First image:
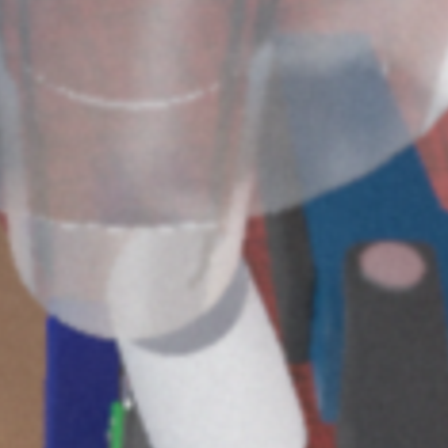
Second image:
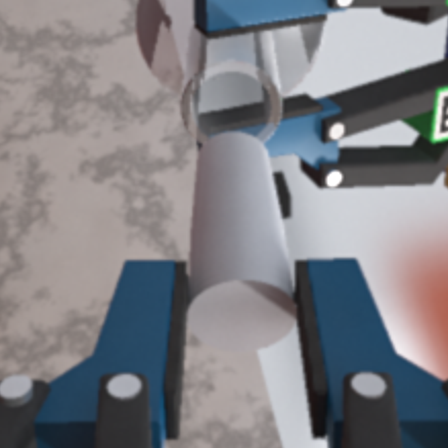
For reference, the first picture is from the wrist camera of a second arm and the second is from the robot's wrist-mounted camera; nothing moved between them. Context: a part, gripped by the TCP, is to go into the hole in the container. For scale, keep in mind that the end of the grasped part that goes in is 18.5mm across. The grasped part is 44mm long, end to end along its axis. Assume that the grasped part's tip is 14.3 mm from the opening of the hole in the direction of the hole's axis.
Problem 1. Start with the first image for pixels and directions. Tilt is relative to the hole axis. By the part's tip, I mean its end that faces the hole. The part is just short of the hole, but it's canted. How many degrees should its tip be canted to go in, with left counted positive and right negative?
-11°

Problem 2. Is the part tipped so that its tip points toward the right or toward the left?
Its tip points toward the left.

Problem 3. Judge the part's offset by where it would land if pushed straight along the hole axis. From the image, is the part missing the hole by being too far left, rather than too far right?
No

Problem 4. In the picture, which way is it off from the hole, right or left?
right

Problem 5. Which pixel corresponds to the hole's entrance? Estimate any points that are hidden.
(125, 228)

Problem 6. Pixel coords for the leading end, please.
(177, 287)

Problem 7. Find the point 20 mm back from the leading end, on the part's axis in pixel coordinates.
(203, 361)

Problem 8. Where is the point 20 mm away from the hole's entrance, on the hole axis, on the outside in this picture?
(123, 307)

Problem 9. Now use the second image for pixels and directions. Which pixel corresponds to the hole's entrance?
(231, 108)

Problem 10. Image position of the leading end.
(232, 160)

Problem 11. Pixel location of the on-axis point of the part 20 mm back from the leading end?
(236, 223)

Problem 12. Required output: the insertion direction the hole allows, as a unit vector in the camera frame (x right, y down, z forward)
[0.00, -0.43, 0.90]

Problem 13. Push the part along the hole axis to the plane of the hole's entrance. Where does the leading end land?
(232, 131)

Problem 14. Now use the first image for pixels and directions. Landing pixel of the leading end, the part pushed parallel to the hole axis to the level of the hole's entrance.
(182, 228)

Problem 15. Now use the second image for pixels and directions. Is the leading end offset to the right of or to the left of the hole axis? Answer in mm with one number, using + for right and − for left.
0

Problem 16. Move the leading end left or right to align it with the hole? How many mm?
0 mm
